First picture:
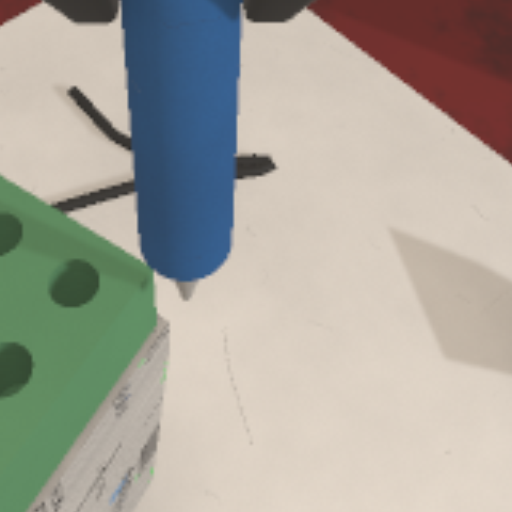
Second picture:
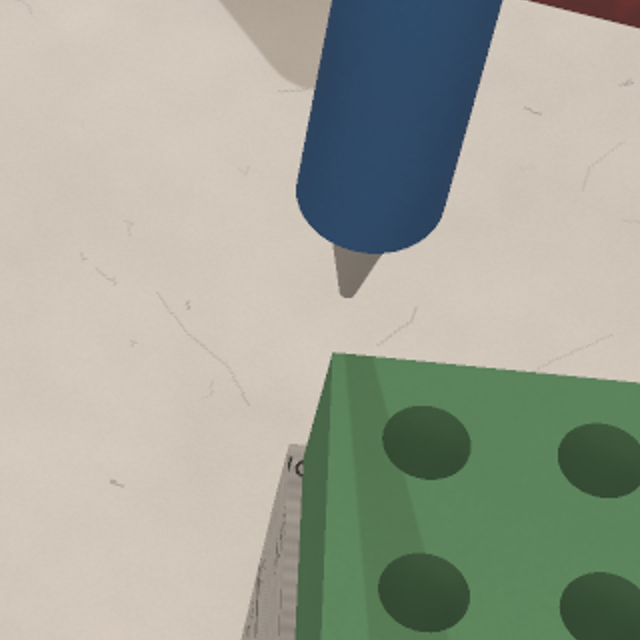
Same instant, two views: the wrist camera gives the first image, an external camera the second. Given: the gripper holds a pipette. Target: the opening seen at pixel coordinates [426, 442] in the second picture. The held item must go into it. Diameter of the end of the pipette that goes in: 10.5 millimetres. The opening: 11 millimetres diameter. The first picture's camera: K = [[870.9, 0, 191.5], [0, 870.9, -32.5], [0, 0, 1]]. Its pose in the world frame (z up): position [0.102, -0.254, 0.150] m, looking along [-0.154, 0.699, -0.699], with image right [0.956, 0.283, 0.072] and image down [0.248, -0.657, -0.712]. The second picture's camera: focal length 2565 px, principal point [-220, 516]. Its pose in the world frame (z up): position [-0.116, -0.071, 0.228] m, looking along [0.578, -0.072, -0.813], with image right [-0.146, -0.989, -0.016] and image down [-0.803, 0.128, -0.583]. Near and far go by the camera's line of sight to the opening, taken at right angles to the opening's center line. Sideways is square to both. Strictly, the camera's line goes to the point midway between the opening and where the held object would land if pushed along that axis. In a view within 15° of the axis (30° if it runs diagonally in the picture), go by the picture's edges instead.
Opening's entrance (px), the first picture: [73, 283]
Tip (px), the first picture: [186, 296]
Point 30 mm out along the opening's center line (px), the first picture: [58, 203]
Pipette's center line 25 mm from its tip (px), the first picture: [185, 227]
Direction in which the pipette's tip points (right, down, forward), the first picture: [0.01, 0.77, 0.64]
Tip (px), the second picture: [347, 291]
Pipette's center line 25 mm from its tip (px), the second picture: [375, 174]
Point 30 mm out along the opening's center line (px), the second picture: [475, 304]
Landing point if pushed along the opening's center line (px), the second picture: [347, 292]
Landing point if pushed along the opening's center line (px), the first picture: [186, 296]
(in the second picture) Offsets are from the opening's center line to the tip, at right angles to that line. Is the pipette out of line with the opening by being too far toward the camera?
No
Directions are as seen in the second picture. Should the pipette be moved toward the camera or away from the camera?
toward the camera
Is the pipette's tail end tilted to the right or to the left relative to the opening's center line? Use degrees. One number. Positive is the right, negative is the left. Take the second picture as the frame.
-1
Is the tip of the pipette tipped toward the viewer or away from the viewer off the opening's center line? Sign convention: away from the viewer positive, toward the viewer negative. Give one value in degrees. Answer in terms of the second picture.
+1
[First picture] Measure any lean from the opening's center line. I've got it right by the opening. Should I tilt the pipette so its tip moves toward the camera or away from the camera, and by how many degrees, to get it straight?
Tip away from the camera, 2°
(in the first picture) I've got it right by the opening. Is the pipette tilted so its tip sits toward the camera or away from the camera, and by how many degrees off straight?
Tip toward the camera, 2°
